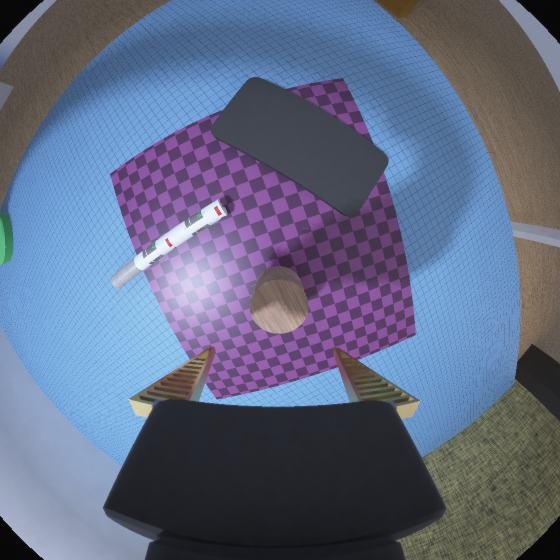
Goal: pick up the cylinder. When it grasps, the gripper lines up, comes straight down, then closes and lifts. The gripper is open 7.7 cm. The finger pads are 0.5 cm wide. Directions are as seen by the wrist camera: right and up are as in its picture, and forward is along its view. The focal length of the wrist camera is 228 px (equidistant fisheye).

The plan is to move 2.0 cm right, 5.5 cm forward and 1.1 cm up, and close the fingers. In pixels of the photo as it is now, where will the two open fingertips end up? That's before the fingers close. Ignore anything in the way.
[254, 319] and [341, 319]

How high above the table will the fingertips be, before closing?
2.3 cm

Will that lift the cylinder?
No

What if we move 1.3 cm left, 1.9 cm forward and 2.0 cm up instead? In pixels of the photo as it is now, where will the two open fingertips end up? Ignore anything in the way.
[204, 314] and [311, 316]

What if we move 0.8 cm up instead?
[214, 337] and [334, 338]

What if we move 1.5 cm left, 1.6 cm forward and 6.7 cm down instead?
[210, 418] and [305, 421]

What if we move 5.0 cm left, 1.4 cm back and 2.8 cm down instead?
[145, 387] and [255, 400]

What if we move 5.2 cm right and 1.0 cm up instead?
[296, 336] and [404, 331]

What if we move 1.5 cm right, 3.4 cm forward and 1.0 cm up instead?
[245, 325] and [343, 325]

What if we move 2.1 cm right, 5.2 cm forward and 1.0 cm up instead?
[255, 321] and [343, 320]

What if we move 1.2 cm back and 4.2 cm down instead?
[215, 413] and [333, 413]
